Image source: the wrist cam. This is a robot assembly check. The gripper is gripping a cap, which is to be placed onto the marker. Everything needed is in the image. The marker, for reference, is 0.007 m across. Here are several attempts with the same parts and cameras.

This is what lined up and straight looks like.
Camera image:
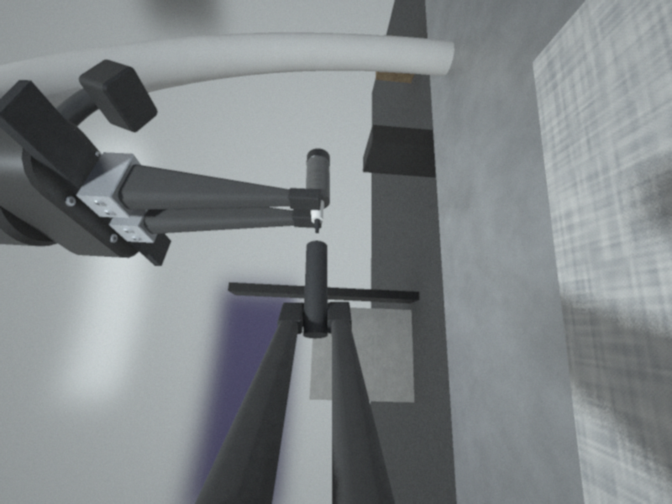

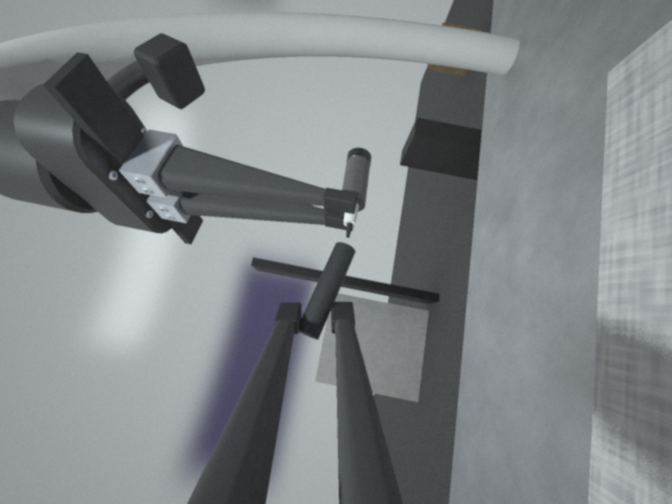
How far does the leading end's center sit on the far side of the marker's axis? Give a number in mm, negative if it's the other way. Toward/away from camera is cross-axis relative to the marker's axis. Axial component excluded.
0
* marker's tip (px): [347, 236]
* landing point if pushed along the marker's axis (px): [347, 236]

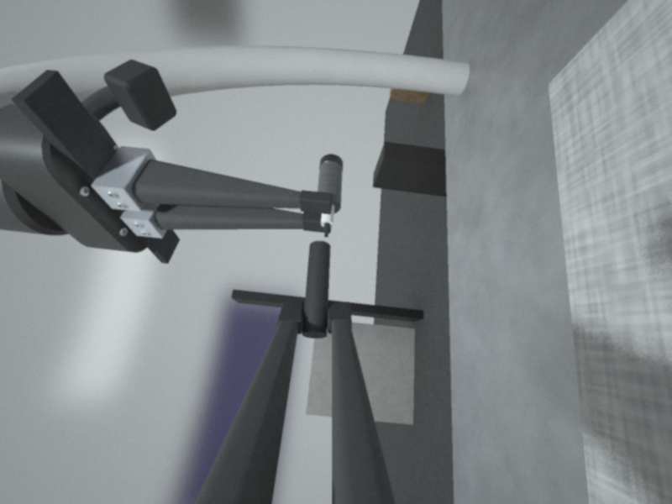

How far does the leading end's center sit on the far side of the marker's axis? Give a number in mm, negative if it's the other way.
+1
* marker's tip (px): [326, 236]
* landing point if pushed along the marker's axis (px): [320, 237]

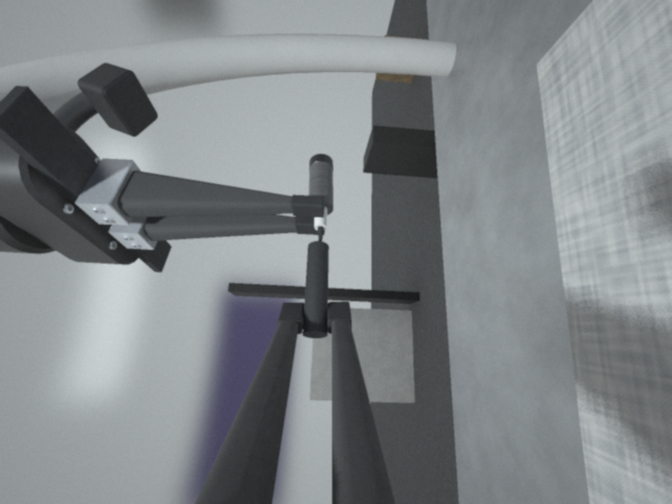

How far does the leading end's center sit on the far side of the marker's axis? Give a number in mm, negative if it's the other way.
+1
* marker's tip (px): [320, 240]
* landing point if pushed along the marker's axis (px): [318, 241]

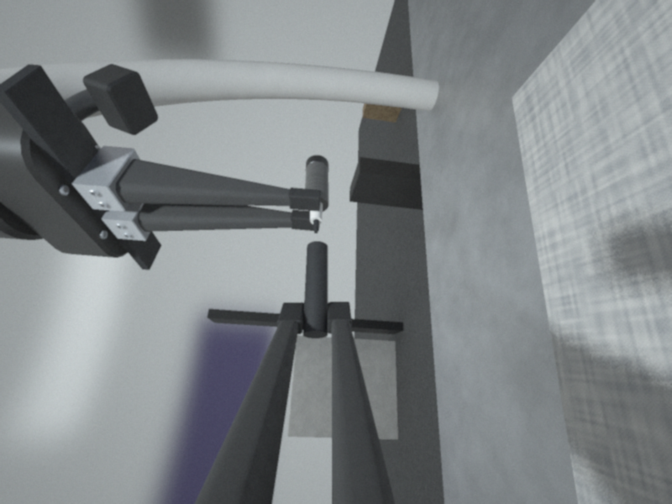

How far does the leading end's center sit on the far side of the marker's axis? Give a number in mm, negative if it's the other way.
+1
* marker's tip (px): [316, 232]
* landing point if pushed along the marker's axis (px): [317, 233]

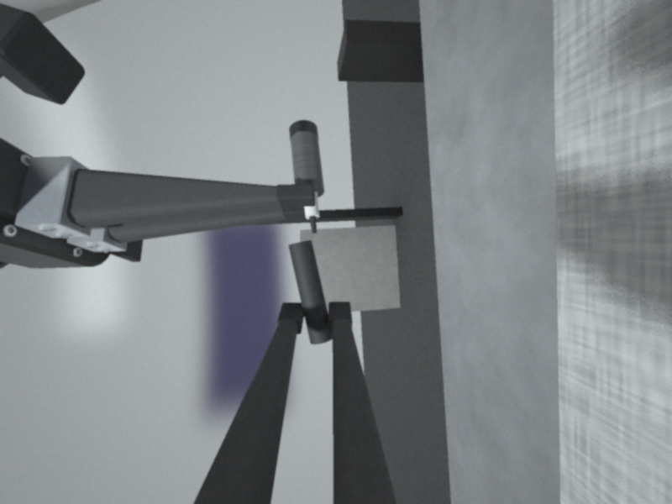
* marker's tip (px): [314, 232]
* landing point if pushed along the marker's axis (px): [299, 234]

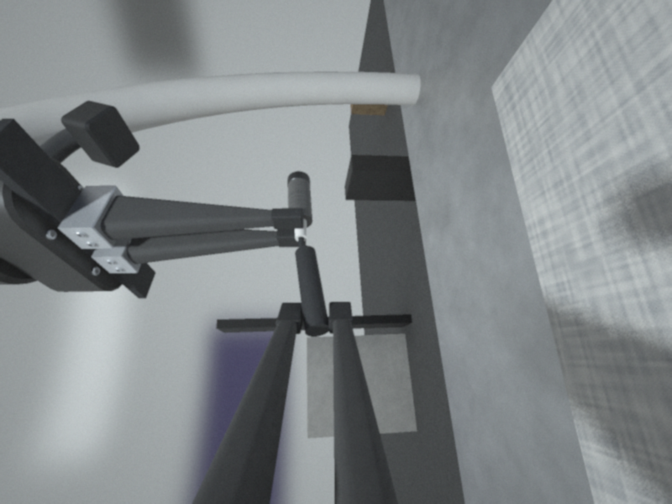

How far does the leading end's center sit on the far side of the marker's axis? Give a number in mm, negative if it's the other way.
-1
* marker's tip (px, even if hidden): [301, 249]
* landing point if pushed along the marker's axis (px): [305, 248]
